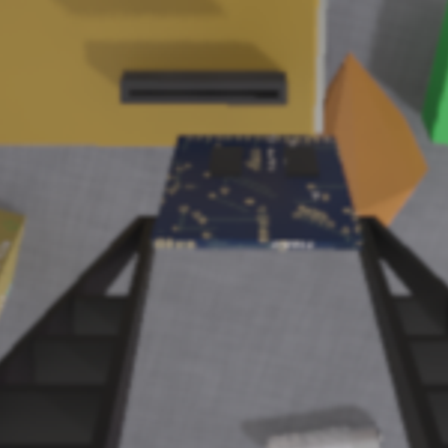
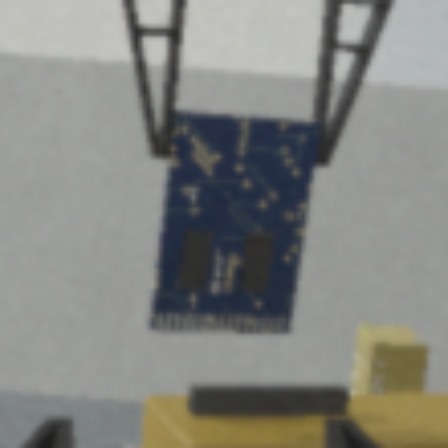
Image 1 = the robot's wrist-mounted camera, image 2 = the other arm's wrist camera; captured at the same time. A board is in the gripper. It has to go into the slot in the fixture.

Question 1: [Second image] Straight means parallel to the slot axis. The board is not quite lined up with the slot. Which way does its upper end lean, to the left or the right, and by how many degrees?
To the right, 2.9°
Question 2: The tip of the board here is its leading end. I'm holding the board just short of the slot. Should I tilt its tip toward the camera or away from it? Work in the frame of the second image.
Toward the camera.
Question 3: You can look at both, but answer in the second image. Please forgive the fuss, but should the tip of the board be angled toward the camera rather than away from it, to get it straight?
Yes
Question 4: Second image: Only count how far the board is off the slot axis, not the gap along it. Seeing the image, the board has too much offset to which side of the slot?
The left
